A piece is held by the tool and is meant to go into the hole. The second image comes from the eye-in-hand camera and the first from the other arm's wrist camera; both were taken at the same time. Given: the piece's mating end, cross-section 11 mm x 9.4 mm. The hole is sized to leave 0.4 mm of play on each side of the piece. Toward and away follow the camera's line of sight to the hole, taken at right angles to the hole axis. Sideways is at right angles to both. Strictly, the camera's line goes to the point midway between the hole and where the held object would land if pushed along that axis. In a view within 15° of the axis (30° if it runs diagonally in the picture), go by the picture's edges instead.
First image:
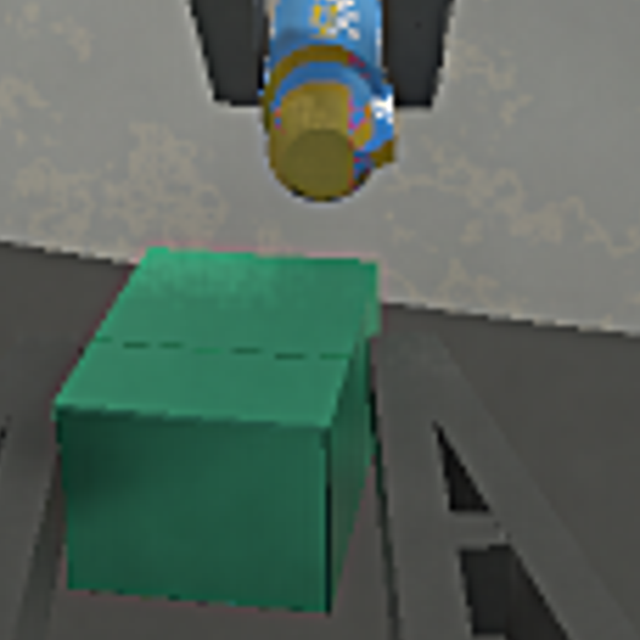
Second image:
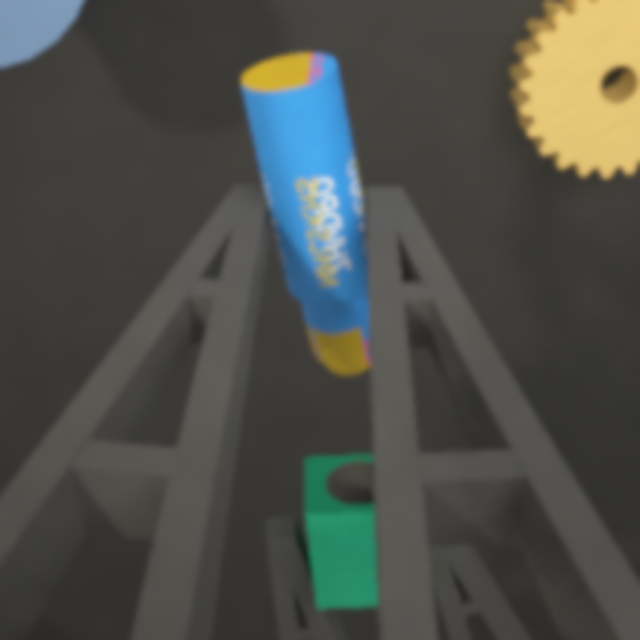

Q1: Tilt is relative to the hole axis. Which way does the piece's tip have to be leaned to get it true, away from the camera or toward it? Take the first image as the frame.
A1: Away
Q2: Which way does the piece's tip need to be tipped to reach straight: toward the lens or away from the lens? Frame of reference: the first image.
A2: Away from the lens, by 3°.
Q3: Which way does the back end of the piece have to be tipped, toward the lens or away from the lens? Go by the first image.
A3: Toward the lens
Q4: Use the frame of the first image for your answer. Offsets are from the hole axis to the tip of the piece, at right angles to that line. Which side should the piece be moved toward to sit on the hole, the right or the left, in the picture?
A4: right
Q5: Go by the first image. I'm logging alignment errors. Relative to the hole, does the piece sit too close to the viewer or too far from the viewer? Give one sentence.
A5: It sits too close to the viewer.
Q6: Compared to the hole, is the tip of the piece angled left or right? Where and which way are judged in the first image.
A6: Right.
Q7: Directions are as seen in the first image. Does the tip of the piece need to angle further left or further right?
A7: Further left
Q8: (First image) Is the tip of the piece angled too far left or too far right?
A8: Too far right
